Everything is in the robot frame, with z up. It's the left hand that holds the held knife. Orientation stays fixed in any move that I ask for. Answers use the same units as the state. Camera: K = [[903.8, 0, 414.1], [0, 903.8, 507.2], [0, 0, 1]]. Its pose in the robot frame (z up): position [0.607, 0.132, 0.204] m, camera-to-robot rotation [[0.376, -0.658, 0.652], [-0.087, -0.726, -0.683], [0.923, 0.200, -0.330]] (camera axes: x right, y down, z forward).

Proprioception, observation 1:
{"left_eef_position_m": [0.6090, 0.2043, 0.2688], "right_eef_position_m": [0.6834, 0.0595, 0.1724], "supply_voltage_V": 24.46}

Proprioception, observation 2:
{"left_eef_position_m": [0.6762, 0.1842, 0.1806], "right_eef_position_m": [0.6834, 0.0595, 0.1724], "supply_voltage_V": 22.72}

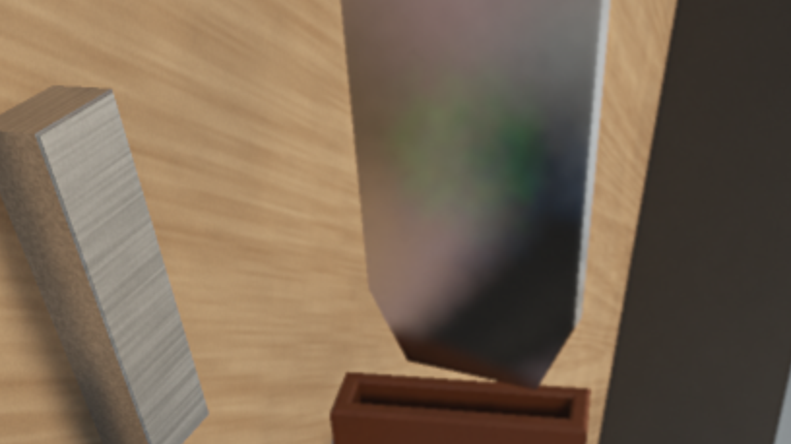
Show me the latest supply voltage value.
22.72 V

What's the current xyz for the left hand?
[0.6762, 0.1842, 0.1806]
